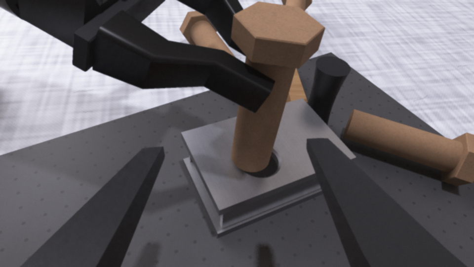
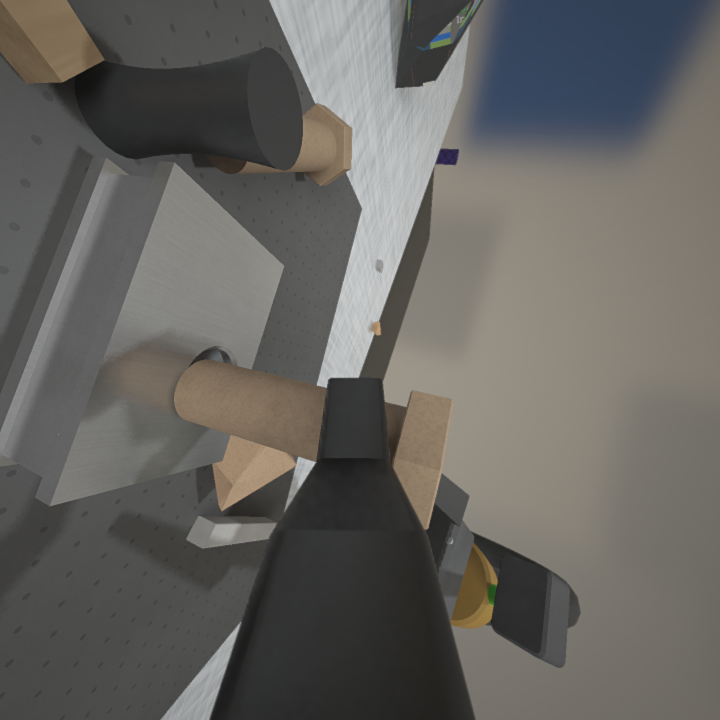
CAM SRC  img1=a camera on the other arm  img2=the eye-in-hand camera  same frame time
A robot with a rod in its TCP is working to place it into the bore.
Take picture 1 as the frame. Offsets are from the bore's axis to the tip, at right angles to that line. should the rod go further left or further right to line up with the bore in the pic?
further right
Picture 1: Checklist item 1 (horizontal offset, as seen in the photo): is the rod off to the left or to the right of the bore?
Left
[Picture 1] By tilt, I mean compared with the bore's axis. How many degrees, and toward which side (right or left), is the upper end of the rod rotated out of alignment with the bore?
1.9° to the right
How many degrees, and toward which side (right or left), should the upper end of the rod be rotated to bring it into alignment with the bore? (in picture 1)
1.9° to the left
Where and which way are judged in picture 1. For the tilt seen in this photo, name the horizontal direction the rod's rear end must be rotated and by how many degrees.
Left, 1.9°
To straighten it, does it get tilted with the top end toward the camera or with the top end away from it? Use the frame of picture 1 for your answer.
Top toward
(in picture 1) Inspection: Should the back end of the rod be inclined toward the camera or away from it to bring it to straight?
The back end should be inclined 1.9° toward the camera.
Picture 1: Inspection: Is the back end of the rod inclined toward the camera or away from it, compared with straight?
The back end is inclined 1.9° away from the camera.
